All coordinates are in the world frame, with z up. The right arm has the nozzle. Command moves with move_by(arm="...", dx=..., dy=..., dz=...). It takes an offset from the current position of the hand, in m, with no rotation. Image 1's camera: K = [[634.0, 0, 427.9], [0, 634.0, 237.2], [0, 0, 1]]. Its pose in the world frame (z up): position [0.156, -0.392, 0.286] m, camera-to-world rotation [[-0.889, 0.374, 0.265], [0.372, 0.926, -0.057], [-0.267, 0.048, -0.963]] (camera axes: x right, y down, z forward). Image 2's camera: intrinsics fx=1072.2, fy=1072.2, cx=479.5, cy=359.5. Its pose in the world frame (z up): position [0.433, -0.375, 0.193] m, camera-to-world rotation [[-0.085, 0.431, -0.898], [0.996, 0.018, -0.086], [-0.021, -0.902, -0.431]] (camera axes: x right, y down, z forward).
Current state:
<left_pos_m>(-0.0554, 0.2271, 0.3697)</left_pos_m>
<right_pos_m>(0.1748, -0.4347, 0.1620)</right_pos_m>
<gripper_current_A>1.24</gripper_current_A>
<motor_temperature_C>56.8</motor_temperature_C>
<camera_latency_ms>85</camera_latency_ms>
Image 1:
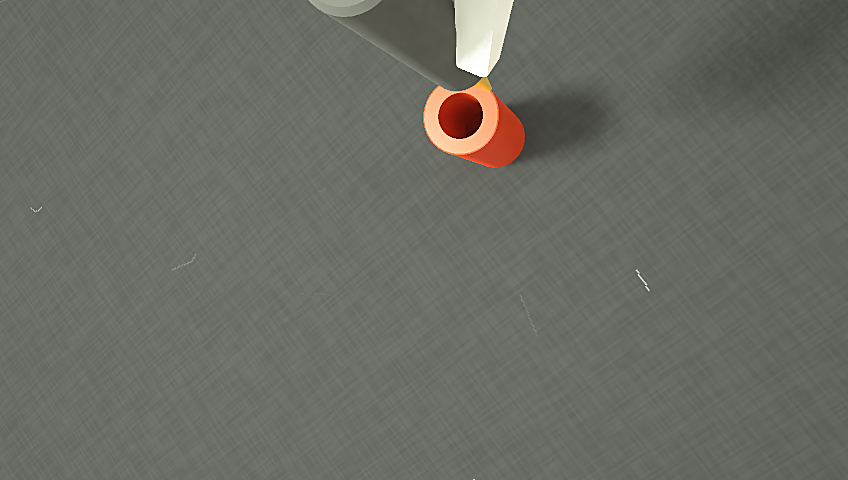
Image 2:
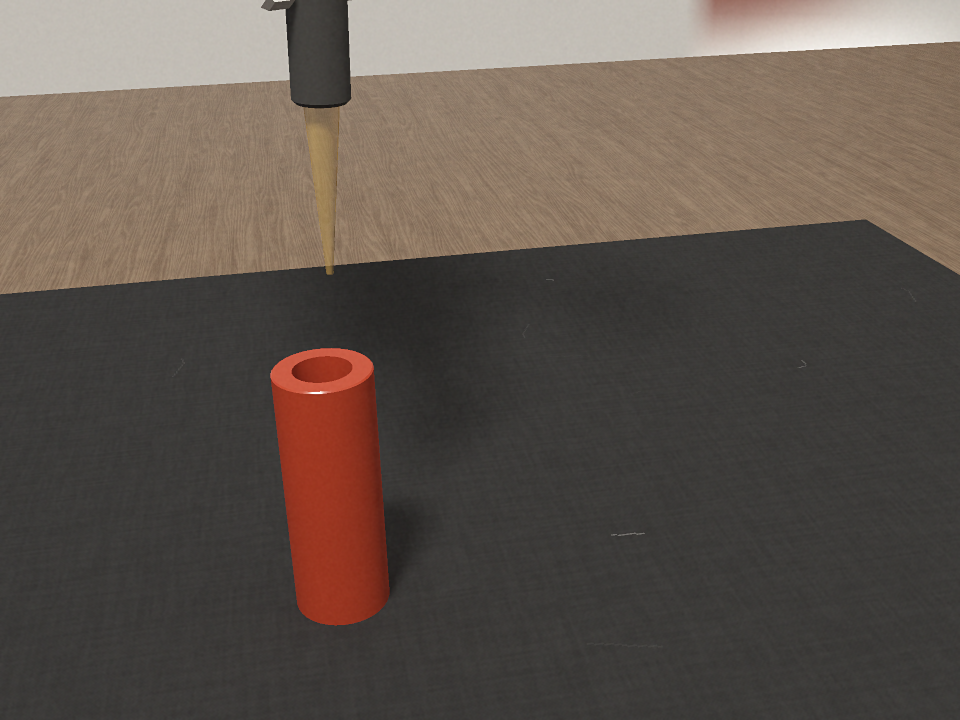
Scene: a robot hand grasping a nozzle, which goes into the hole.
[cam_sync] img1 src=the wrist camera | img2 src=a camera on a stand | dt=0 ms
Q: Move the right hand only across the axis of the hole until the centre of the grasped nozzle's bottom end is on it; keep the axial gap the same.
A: move_by(arm="right", dx=0.0144, dy=-0.0007, dz=0.0000)
